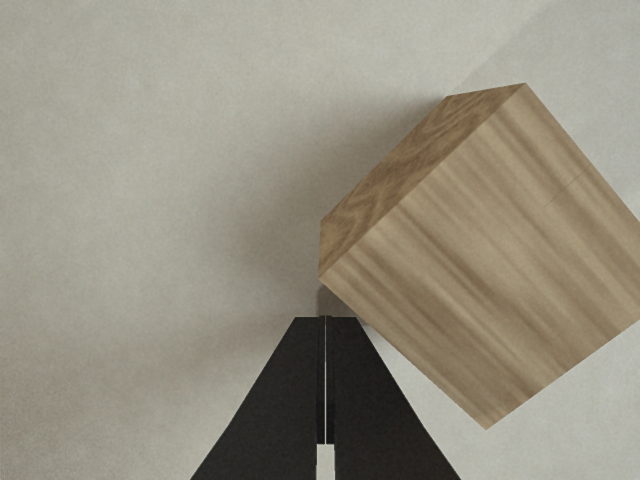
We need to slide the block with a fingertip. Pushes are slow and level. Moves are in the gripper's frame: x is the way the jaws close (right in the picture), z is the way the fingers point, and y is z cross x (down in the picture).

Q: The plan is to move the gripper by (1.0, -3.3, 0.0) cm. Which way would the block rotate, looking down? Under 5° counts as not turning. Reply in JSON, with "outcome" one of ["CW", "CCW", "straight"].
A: {"outcome": "CW"}

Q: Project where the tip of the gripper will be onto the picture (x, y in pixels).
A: (362, 228)
